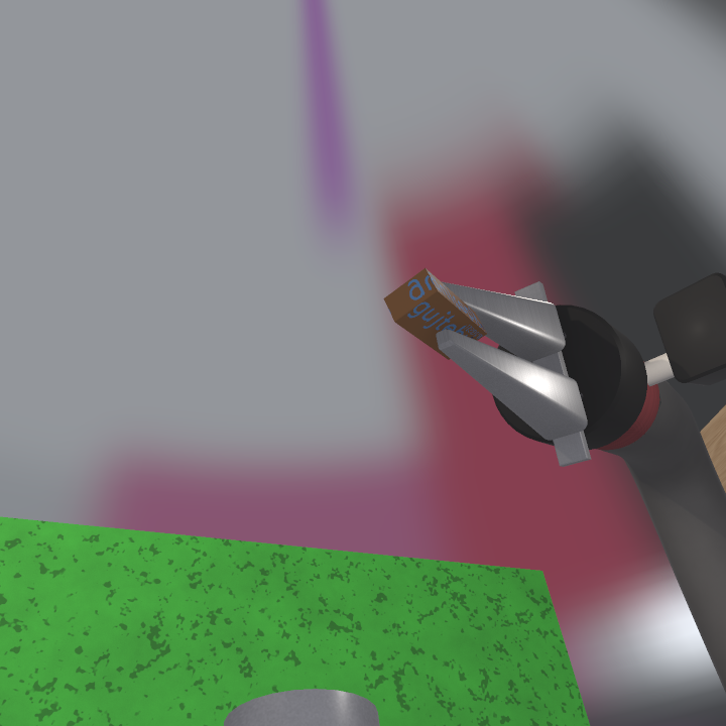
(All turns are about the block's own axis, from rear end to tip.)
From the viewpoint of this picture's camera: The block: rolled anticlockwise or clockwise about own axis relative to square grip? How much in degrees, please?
Anticlockwise, 16 deg

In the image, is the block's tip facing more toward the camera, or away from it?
Toward
